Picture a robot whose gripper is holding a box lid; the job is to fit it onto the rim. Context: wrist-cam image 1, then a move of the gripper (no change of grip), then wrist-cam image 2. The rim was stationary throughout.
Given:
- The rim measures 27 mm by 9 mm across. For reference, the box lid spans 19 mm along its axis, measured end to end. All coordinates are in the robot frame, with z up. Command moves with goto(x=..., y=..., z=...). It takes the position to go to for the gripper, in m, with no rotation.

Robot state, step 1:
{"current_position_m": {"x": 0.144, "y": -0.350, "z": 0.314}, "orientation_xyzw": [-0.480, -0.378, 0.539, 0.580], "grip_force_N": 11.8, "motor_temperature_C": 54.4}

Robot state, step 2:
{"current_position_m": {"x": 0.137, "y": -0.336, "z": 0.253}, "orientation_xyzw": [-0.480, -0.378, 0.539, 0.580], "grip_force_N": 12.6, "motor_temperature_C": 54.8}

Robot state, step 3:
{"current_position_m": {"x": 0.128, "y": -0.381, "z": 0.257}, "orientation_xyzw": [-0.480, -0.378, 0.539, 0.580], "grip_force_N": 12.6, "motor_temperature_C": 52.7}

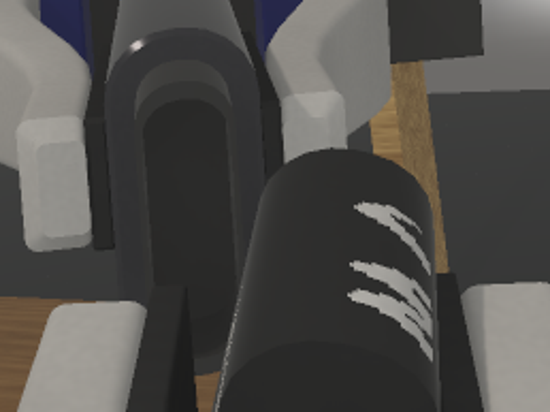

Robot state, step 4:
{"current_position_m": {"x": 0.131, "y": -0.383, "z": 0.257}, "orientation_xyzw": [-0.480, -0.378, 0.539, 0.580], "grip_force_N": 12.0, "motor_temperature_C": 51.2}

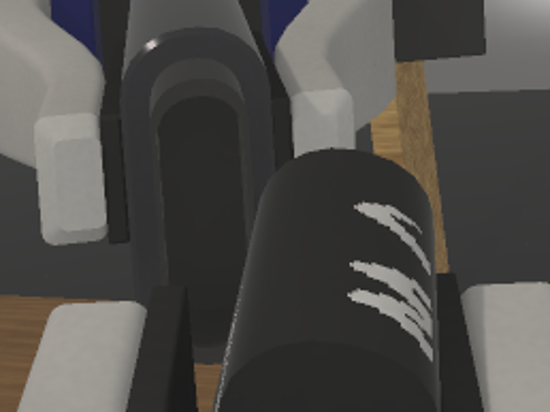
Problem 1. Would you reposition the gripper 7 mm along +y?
goto(x=0.131, y=-0.376, z=0.257)

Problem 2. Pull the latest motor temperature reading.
51.2 C
